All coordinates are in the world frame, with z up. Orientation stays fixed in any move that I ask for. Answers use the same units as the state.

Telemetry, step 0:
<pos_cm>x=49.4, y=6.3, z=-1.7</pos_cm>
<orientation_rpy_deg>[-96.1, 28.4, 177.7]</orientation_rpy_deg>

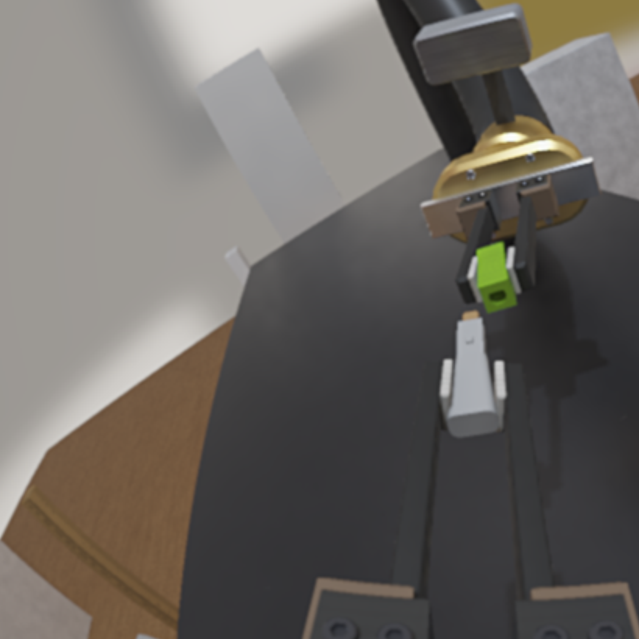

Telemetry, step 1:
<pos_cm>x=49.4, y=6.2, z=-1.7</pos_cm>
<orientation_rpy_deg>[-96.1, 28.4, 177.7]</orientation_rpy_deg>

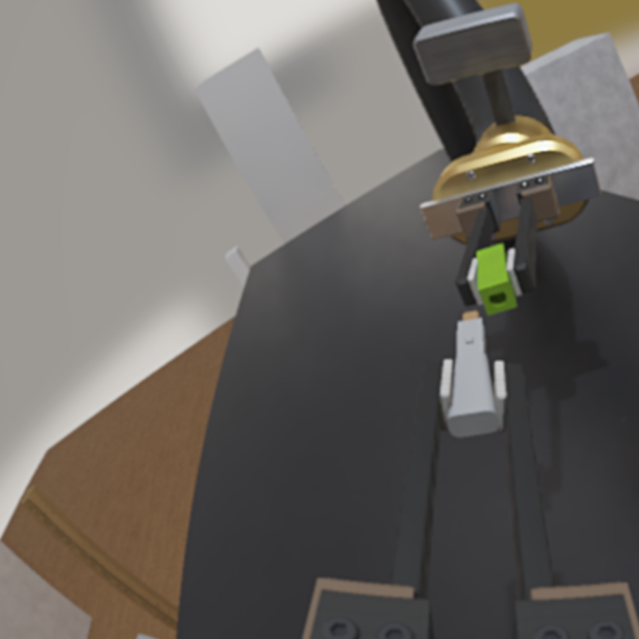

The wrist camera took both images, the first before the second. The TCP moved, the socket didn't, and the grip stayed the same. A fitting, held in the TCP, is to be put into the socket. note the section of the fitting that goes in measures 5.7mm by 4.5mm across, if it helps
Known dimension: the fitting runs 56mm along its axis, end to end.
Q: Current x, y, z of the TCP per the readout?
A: x=49.4, y=6.2, z=-1.7
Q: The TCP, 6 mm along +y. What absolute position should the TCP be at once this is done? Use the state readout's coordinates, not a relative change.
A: x=49.4, y=6.8, z=-1.7
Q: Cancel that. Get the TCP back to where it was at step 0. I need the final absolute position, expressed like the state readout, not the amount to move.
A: x=49.4, y=6.3, z=-1.7
